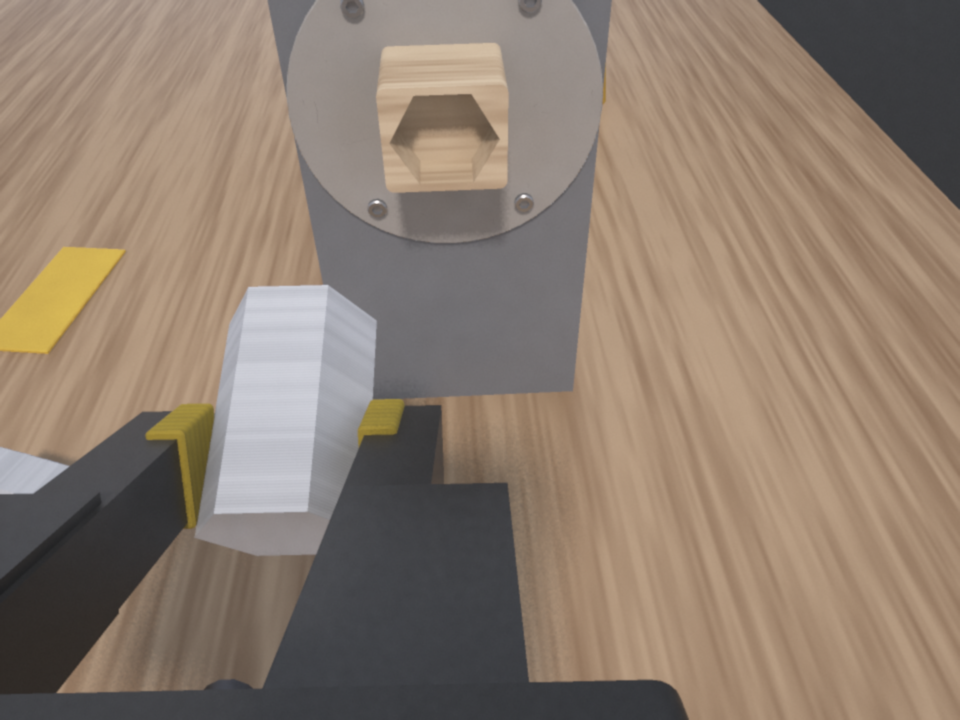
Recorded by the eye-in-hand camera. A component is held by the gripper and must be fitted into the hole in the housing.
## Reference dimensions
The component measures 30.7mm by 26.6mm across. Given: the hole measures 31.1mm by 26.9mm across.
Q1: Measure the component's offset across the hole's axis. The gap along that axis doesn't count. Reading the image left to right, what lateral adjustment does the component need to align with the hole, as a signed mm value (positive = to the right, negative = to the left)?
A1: +29.9 mm
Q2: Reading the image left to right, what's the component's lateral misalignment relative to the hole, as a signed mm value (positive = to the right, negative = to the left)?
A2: -29.9 mm
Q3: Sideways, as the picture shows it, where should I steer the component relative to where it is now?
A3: Further right
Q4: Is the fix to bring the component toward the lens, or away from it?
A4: Toward the lens, 6.7 mm.
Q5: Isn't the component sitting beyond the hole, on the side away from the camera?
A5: Yes
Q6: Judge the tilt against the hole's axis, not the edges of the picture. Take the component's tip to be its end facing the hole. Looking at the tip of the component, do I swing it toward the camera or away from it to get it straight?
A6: Away
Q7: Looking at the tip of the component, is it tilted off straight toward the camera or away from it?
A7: Toward
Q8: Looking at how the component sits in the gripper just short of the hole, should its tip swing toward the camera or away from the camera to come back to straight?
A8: Its tip should swing 18° away from the camera.
